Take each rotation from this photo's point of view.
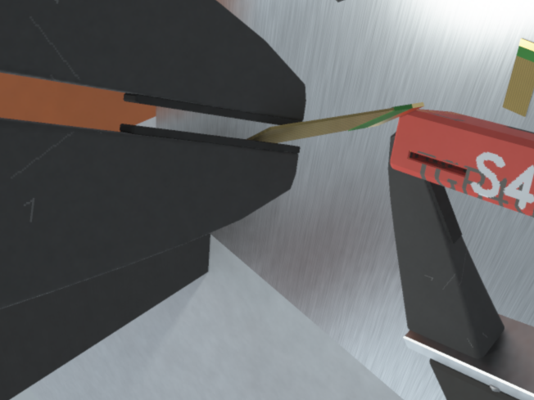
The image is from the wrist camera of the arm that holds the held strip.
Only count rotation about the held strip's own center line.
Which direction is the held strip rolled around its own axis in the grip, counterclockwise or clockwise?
counterclockwise
